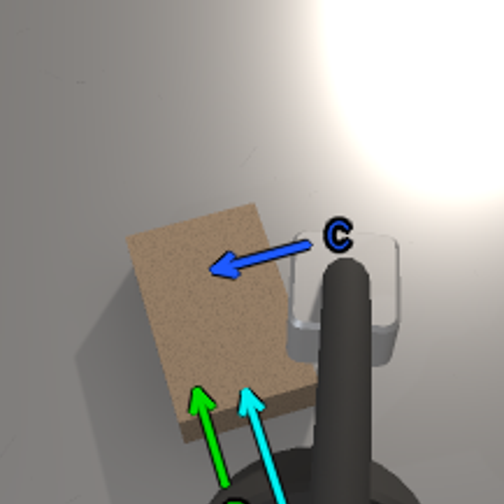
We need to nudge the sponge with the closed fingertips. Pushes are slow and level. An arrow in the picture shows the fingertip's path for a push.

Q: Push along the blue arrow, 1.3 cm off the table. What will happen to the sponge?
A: It slides, and turns counterclockwise by about 30° (seen from above).
